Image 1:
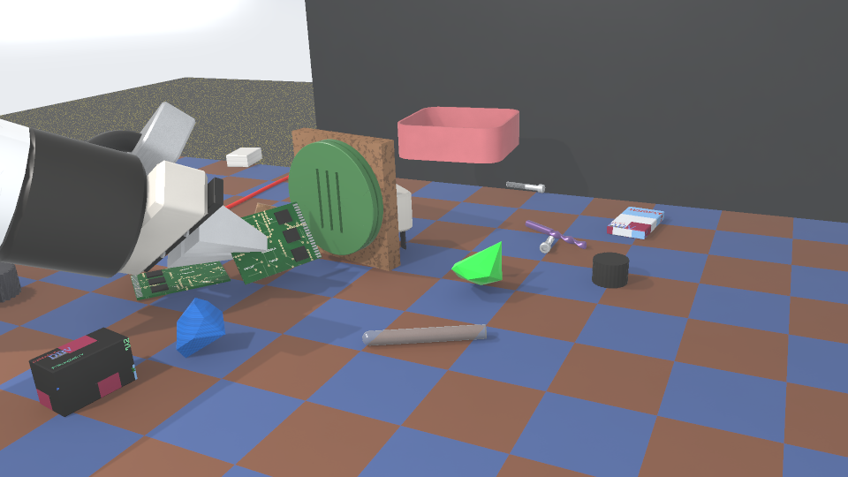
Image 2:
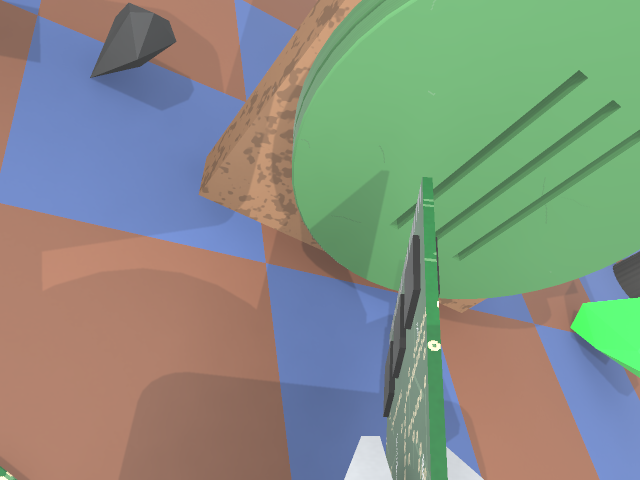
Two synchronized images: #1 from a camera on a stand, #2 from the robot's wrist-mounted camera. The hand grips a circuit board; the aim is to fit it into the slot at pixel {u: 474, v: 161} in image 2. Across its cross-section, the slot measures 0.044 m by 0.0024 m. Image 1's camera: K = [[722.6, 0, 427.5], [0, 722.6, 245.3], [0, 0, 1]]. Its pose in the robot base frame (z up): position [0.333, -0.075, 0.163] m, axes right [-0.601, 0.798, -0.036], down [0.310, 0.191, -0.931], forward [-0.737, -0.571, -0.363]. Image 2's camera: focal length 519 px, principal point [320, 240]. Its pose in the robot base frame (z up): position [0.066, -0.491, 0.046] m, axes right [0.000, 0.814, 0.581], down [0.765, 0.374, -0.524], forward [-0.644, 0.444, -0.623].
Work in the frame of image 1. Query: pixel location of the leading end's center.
[308, 229]
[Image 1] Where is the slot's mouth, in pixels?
[320, 199]
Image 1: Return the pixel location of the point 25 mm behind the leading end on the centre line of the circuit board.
[278, 239]
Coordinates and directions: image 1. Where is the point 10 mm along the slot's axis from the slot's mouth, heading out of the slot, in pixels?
[309, 202]
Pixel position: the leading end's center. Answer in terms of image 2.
[407, 267]
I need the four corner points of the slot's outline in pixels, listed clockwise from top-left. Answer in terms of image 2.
[389, 225], [579, 69], [588, 78], [397, 229]
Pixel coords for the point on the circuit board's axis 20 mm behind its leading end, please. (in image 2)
[407, 359]
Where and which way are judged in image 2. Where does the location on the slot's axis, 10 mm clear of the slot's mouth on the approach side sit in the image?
[486, 201]
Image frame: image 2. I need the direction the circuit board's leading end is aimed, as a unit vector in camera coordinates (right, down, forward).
[0.12, -0.70, 0.70]
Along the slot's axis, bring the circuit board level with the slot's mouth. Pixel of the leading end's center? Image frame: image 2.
[400, 218]
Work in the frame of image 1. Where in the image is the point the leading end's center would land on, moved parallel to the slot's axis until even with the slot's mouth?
[321, 224]
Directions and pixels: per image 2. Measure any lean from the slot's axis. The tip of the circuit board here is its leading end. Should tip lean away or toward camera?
toward
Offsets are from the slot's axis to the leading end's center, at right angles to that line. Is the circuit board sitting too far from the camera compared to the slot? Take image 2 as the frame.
Yes
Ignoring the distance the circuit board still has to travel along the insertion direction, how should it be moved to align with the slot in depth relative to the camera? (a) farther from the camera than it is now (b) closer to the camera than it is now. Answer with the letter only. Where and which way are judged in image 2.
b
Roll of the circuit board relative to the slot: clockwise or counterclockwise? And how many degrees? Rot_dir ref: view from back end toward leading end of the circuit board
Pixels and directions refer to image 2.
34.4 deg counterclockwise
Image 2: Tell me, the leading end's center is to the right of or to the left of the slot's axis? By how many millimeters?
16 mm left
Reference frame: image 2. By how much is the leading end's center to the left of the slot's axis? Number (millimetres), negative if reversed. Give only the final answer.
16
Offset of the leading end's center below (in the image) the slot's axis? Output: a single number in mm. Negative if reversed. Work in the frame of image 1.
17
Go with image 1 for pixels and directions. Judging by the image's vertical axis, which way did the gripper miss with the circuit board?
Down
